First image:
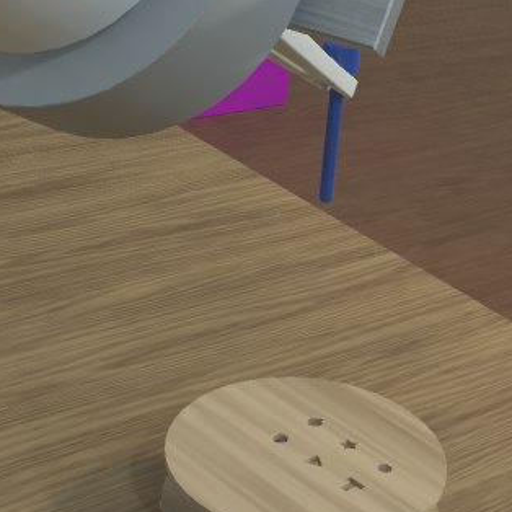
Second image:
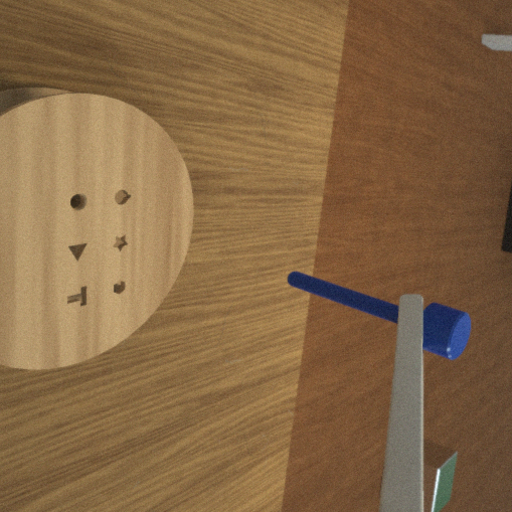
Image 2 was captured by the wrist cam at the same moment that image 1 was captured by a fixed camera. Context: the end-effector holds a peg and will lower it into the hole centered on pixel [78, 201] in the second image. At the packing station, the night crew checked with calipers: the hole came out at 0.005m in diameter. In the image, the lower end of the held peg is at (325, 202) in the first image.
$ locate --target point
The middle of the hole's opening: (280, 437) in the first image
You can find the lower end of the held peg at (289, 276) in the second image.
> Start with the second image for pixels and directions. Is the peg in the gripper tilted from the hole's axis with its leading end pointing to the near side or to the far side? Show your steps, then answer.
If it were straight, the peg would be seen about 54° from end-on
It's seen about 52° from end-on
Its tail end leans 54 - 52 = 2° to the near side, so its leading end points to the far side
Answer: far side
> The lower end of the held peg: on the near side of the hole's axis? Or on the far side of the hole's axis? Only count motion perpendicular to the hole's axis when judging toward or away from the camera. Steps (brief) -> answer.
The second image: leading end at (289, 276), hole at (78, 201)
The first image: leading end at (325, 202), hole at (280, 437)
Let g be the gap along the axis, d the offset away from the second image's camera, and s the offset downward in the second image
s ≈ 5.1 mm
In the second image it looks 53.6 mm out along the axis: 0.58 g + 0.82 d - 0.02 s = 53.6
In the first image it looks 71.3 mm out along the axis: 0.84 g + 0.23 d - 0.49 s = 71.3
Solving: g = 86.7 mm, d = 4.2 mm
Answer: far side
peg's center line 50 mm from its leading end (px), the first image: (341, 49)
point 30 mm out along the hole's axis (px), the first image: (288, 358)
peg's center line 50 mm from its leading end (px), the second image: (451, 333)
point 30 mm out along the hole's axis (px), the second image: (140, 218)
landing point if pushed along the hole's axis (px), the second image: (84, 219)
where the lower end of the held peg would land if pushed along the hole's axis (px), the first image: (297, 444)
